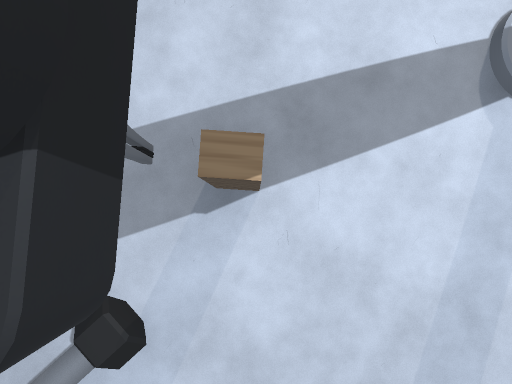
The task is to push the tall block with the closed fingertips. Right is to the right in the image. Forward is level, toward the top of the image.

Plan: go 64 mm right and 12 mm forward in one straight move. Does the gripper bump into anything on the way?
Yes.
